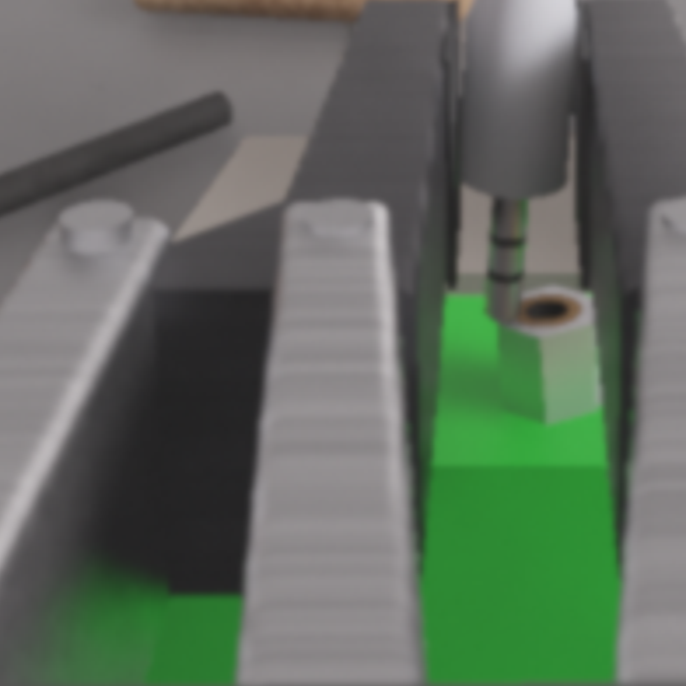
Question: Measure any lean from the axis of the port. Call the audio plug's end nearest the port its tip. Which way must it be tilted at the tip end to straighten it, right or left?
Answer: right
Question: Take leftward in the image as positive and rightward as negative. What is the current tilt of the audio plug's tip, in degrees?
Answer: 8°
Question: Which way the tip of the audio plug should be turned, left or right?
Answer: It should be turned to the right.
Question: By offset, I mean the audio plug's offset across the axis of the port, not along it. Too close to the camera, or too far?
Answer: Too close.
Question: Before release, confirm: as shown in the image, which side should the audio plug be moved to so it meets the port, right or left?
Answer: Right
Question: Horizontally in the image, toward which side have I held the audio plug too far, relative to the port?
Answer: The left.
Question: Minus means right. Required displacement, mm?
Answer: -4 mm
